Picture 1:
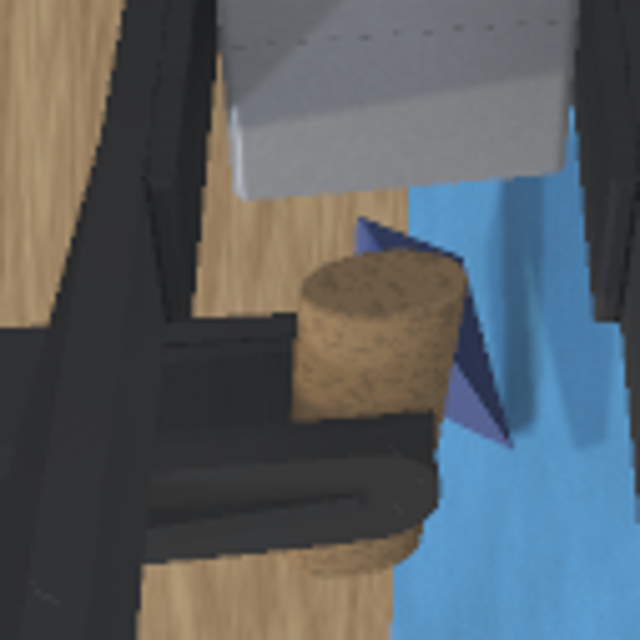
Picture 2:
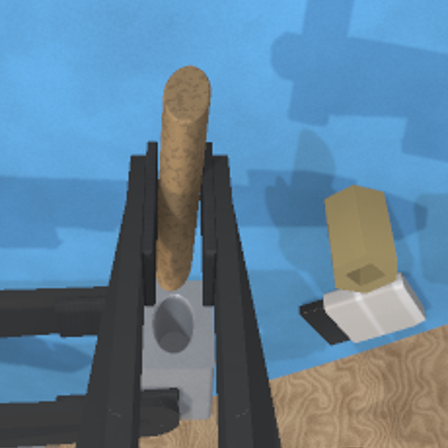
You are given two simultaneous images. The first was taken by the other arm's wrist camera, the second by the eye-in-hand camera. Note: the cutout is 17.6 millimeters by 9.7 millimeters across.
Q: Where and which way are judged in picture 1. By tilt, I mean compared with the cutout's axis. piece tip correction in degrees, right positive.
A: -4.8
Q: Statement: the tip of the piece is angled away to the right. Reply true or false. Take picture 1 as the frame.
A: true
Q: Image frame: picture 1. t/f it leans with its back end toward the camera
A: false
